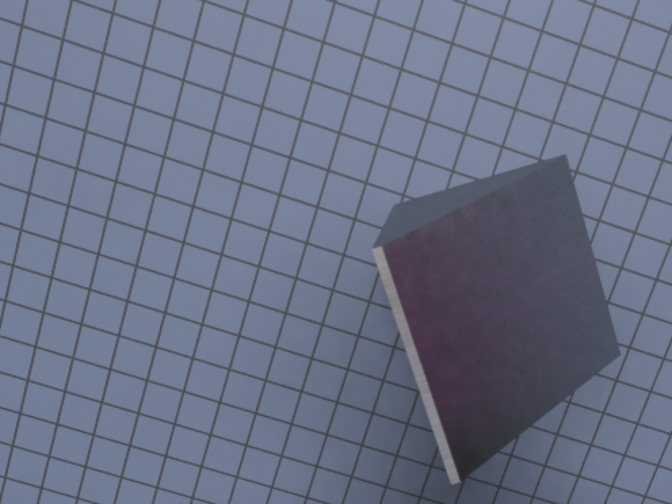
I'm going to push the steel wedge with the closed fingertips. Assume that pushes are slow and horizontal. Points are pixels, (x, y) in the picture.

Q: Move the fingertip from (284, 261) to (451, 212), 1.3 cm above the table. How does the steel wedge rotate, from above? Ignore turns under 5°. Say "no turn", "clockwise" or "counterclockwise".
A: clockwise
